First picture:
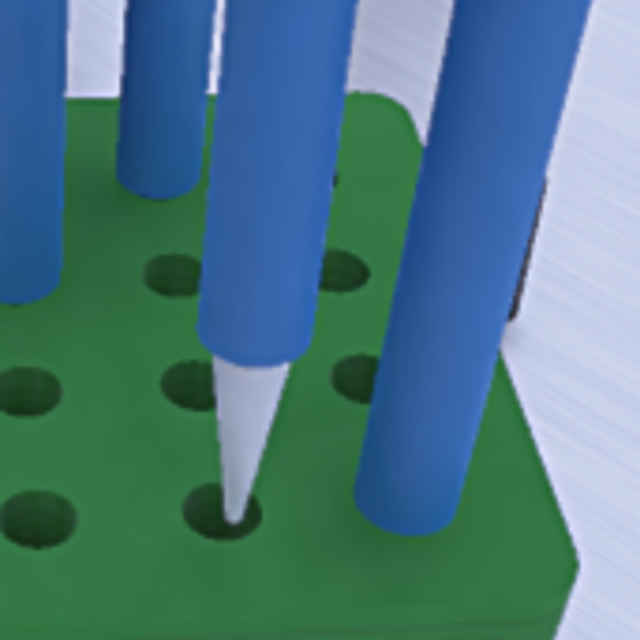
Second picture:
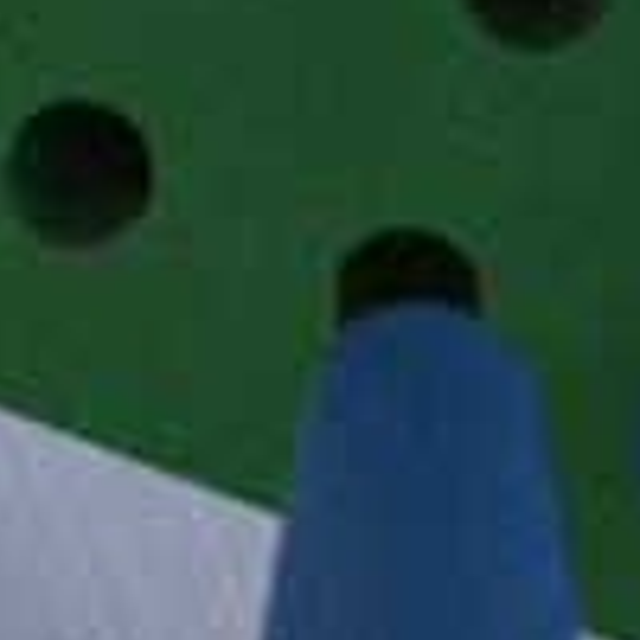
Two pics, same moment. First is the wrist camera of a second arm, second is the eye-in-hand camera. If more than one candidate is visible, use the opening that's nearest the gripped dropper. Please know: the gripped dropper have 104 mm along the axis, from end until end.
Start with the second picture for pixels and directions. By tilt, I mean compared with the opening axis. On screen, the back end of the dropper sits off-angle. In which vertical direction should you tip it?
Down

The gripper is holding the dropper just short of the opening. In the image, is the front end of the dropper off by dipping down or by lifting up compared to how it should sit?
down

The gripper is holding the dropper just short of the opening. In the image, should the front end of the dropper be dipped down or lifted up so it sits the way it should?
up

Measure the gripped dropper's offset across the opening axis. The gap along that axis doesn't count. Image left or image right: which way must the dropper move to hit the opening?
Image left

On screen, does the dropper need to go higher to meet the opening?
Yes
